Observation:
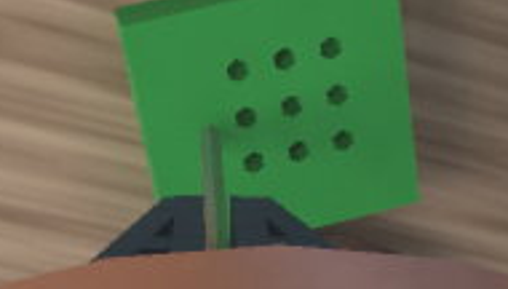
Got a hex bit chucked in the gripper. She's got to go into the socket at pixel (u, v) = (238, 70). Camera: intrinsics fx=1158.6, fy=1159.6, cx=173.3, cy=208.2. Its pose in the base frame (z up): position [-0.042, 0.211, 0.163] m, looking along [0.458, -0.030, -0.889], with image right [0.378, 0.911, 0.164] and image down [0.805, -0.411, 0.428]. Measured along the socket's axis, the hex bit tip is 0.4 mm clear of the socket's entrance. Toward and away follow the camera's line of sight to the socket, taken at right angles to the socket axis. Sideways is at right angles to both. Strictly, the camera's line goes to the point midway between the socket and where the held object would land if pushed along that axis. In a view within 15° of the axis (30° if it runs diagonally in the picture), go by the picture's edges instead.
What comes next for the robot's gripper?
Tilt the hex bit's back end 6 degrees to the right and 10 degrees away from the viewer, pivoting on its leading end. Twist it 11 degrees anticlockwise, as seen from its back end. Shift the hex bit 8.1 mm to the right and 6.2 mm toward the viewer. Then guide it straight in.
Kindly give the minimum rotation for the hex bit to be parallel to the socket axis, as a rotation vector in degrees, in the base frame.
[-7, 10, 0]
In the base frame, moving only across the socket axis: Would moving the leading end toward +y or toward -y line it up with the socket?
+y
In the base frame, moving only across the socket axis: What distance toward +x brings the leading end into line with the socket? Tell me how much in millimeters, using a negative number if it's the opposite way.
-7.1
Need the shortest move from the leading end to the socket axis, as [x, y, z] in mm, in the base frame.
[-7.1, 7.3, 0.0]
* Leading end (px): (209, 134)
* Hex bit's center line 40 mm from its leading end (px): (215, 231)
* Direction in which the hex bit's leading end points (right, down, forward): [0.01, -0.33, 0.94]
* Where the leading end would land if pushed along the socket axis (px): (209, 133)
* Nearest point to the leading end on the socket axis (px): (238, 71)
